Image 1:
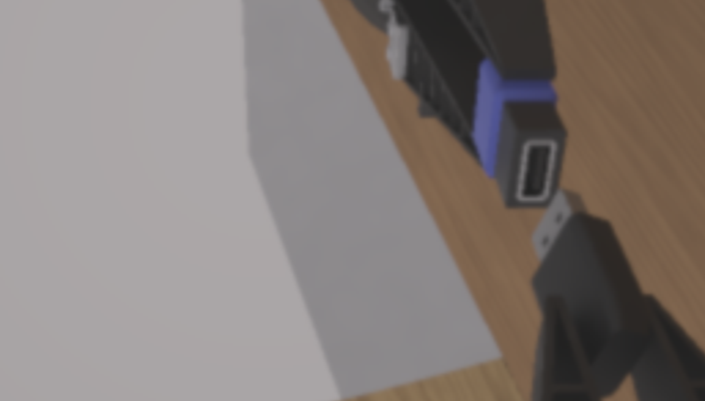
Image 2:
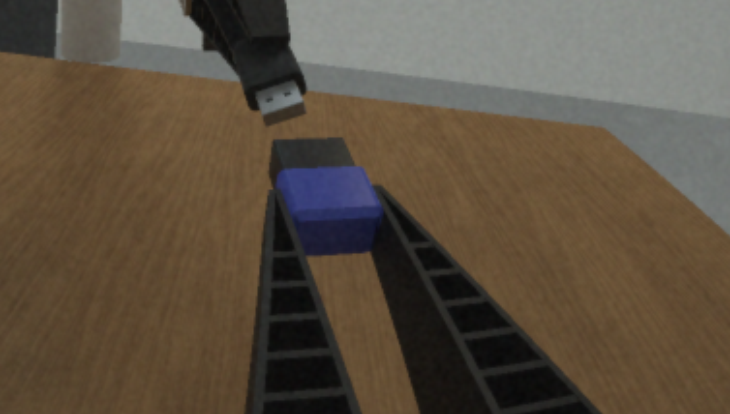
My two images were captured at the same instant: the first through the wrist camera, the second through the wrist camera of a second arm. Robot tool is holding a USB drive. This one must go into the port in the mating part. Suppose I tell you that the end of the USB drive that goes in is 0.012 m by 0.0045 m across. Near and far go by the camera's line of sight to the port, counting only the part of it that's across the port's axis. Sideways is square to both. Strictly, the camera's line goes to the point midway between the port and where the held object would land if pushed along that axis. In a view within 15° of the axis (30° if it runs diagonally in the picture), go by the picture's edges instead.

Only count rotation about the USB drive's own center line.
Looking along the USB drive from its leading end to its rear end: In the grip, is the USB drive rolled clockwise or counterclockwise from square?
counterclockwise

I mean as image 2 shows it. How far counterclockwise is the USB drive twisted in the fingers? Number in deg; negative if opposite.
19.8

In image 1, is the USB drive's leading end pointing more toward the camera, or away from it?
away
